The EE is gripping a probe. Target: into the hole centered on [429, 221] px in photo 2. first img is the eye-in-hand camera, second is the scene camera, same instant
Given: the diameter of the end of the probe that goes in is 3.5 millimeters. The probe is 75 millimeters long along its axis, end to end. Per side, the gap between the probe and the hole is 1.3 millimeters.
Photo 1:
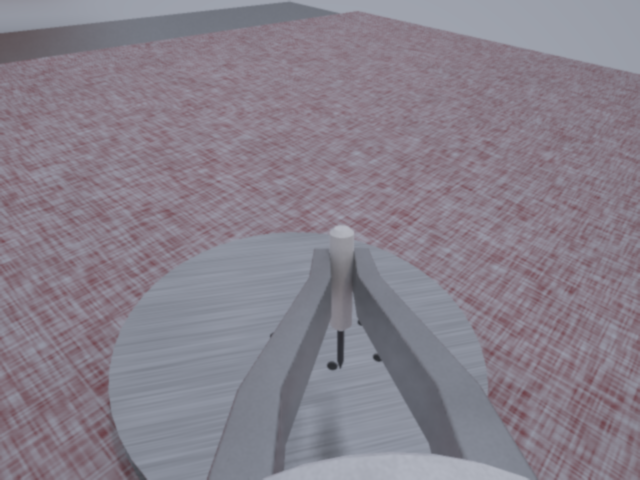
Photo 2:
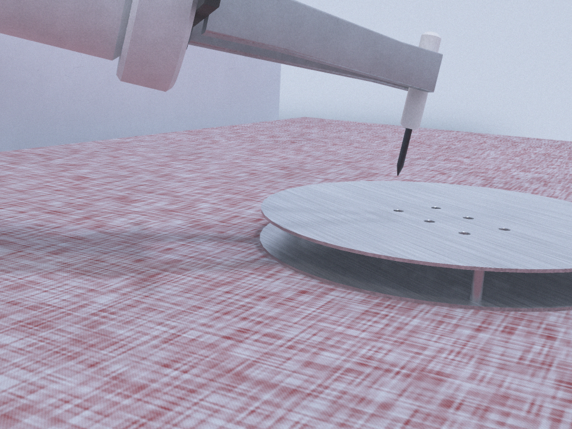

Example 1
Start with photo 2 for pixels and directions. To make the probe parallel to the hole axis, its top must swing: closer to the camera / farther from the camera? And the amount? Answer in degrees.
Closer, 9°
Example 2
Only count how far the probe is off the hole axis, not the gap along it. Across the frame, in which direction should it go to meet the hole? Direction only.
right
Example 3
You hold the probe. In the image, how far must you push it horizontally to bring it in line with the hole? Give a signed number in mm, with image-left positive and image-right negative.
-18.6 mm
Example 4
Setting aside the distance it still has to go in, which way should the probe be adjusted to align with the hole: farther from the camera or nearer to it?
Farther
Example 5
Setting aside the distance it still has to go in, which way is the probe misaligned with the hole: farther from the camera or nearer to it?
Nearer
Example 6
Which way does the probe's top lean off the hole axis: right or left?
Right
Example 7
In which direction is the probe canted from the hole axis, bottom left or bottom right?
Left
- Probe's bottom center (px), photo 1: x=340, y=368
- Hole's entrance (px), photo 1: x=332, y=365
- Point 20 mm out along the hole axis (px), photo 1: x=335, y=341
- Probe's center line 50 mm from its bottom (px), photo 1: x=341, y=280
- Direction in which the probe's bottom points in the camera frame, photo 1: [0.01, 0.90, 0.43]
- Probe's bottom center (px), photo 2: x=397, y=175
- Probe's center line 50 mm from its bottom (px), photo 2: x=420, y=81
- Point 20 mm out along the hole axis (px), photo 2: x=432, y=184
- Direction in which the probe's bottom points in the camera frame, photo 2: [-0.22, 0.97, 0.09]
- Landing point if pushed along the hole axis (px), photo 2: x=393, y=222
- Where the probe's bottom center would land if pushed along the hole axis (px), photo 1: x=335, y=398
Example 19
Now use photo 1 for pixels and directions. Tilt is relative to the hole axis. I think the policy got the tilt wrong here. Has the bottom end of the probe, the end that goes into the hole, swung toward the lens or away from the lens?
toward
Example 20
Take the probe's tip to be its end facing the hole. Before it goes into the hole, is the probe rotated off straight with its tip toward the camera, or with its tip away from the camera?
It's rotated with its tip toward the camera.
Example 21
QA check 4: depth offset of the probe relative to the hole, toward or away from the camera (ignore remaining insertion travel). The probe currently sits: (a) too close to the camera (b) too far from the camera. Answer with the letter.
a
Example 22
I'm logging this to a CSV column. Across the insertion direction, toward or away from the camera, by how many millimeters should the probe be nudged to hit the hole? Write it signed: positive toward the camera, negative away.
-20.6
